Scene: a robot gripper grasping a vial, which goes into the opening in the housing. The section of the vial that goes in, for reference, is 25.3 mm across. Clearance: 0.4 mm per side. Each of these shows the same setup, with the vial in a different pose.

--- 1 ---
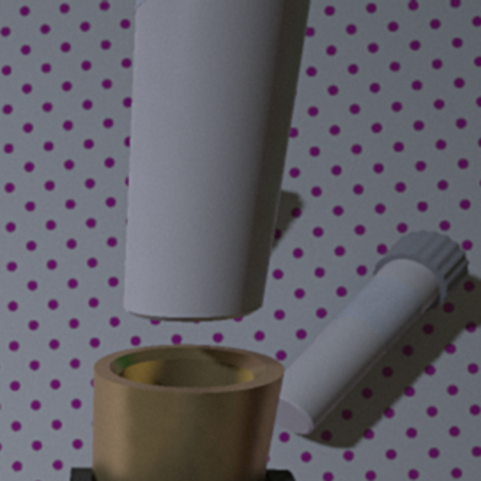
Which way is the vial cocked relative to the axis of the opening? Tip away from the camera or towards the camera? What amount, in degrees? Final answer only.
0°
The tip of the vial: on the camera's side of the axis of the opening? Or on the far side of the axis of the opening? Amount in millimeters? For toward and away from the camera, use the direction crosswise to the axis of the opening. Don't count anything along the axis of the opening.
0 mm
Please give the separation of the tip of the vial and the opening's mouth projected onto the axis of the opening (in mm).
11 mm

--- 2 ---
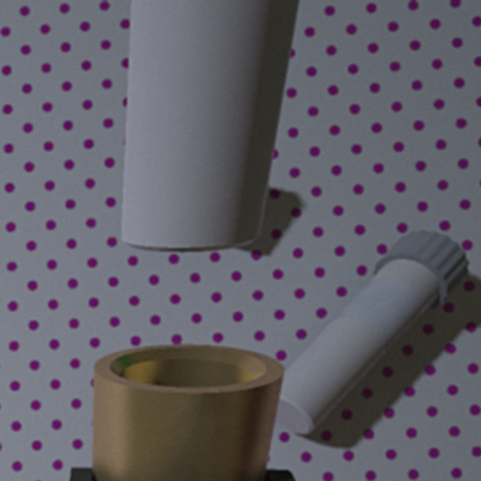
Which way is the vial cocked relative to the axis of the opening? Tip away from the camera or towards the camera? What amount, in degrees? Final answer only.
away, 5°
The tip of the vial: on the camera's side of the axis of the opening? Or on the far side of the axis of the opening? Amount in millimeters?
far side, 7 mm
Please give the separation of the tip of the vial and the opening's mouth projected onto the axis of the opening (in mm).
22 mm

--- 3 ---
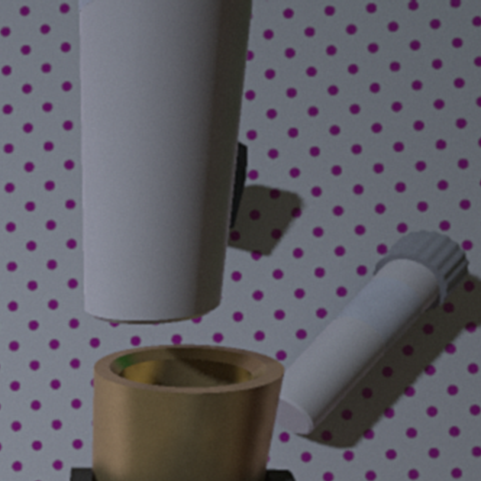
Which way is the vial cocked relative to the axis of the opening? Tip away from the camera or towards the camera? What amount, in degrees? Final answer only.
away, 3°
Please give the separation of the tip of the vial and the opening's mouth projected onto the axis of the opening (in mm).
11 mm

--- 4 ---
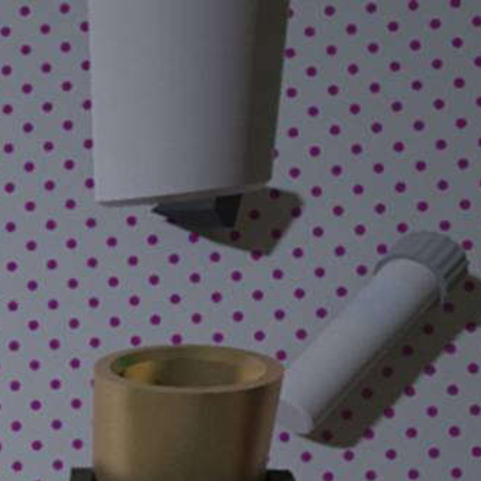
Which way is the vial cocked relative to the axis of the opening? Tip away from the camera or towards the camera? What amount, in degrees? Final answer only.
away, 1°
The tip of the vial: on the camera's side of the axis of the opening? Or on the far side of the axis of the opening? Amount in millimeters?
camera's side, 17 mm
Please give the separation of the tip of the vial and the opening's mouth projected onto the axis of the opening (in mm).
30 mm

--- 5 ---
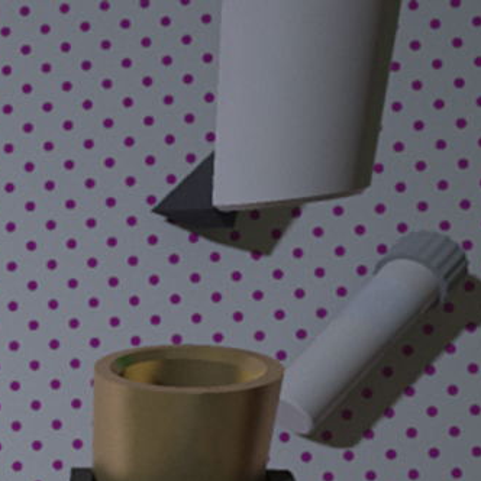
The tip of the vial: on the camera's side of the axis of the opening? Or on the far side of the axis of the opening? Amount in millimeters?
far side, 8 mm
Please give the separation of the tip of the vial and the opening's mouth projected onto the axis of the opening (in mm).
28 mm
